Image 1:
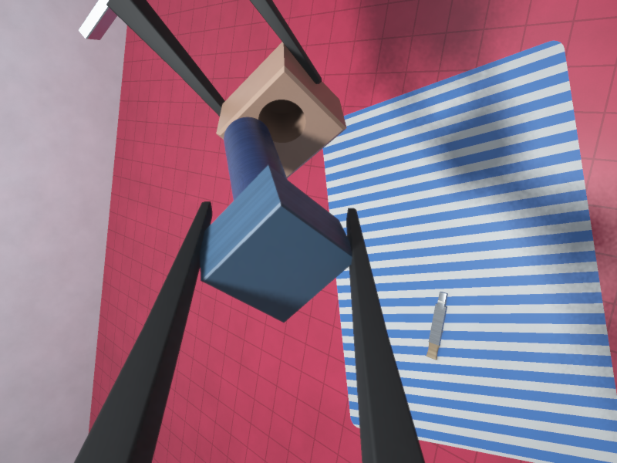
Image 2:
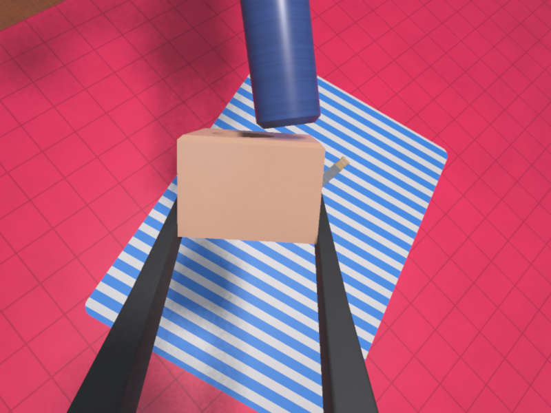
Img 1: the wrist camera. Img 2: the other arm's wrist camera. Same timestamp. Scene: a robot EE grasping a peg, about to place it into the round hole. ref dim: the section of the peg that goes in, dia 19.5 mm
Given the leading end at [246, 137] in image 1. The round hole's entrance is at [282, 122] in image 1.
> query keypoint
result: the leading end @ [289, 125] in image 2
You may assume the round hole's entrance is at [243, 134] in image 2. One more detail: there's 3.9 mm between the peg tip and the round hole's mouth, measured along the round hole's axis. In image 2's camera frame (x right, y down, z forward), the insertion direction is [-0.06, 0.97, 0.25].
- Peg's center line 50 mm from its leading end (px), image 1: [263, 199]
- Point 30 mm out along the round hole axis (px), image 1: [282, 160]
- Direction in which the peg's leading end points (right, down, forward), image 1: [-0.23, -0.58, 0.78]
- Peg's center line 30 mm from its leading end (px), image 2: [276, 19]
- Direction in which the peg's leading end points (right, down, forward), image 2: [0.12, 0.97, 0.20]
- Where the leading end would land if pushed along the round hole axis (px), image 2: [288, 139]
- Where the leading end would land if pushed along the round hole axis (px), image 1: [247, 132]
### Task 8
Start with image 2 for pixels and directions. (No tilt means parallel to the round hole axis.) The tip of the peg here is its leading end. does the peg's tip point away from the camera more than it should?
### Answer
no
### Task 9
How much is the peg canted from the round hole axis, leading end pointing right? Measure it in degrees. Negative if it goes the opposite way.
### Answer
+11
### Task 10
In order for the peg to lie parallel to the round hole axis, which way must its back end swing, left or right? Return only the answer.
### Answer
Right
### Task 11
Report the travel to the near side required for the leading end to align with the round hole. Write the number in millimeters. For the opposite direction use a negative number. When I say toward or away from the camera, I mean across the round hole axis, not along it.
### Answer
-7
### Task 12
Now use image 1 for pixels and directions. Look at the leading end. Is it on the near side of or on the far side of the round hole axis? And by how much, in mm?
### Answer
Far side, 6 mm
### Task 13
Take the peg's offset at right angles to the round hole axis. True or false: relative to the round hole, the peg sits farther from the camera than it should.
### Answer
True
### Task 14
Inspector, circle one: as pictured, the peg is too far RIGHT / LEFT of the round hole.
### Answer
Left
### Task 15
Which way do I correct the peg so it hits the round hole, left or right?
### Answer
right
